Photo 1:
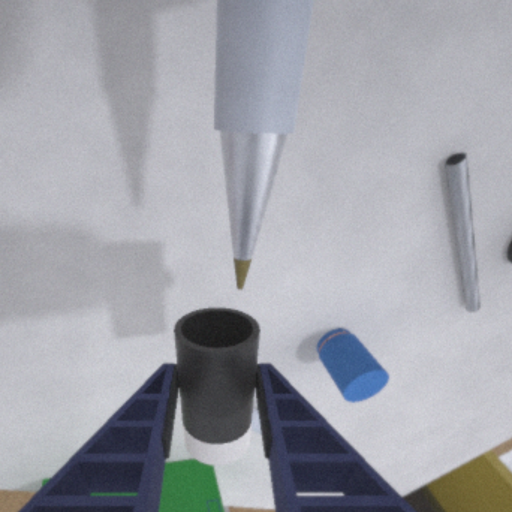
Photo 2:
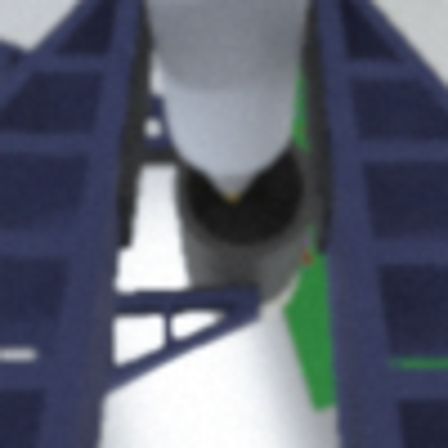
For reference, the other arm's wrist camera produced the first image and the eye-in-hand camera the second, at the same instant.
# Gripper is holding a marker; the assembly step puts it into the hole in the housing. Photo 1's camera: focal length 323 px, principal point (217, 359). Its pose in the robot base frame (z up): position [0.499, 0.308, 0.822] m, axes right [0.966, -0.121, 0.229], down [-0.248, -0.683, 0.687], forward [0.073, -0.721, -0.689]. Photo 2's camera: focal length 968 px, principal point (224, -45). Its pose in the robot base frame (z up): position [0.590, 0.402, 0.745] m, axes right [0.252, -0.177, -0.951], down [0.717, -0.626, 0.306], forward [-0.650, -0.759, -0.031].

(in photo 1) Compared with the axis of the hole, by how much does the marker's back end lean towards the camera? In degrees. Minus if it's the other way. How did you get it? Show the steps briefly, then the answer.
If it were straight, the marker would be seen about 66° from end-on
It's seen about 65° from end-on
Its back end leans 66 - 65 = 1° closer to the camera, so its leading end points farther from the camera
Answer: 1

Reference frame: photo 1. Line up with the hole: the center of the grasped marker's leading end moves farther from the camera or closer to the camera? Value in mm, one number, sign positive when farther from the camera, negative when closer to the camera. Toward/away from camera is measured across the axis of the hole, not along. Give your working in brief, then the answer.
Photo 1: leading end at (240, 288), hole at (217, 327)
Photo 2: leading end at (232, 194), hole at (244, 185)
Let g be the gap along the axis, d the offset away from photo 1's camera, and s the offset to the right in photo 1
s ≈ 6.3 mm
In photo 1 it looks 10.5 mm out along the axis: 0.86 g + 0.51 d - 0.02 s = 10.5
In photo 2 it looks -1.8 mm across the axis (right is positive): 1.0 d + 0.07 s = -1.8
Solving: g = 13.7 mm, d = -2.2 mm
Answer: 2.2

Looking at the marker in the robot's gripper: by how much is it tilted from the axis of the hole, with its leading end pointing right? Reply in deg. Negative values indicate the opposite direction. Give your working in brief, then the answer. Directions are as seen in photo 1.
Leading end at (240, 288)
50 mm back along its center line: (262, 22)
If it were straight, that would be at (252, 23)
The difference has a component of 10.5 px right
At about 5.73 px/mm, that's 10.5 / 5.73 = 1.8 mm
Its back end leans asin(1.8 / 50) = 2° that way, so its leading end points left
Answer: -2

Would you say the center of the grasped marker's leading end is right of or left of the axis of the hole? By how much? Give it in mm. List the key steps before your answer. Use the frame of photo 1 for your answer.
Leading end at (240, 288), hole at (217, 327)
Gap along the axis ≈ 13.7 mm
Pushed straight in, it lands at (238, 332)
Its miss has a component of 21.1 px right
Scale that way ≈ 3.37 px/mm
Offset = 21.1 / 3.37 = 6.3 mm
Answer: 6.3 mm right

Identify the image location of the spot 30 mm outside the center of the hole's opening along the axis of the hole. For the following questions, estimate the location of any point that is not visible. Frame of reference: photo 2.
(248, 118)

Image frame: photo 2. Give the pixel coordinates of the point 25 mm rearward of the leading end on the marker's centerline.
(231, 140)

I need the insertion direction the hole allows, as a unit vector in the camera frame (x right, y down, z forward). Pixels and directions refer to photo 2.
[0.00, 0.54, 0.84]

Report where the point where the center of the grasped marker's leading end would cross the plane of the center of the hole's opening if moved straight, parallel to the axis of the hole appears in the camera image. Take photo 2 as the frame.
(232, 220)

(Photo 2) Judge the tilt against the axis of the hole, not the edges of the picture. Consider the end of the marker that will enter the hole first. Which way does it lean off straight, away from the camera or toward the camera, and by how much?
Away from the camera, 2°
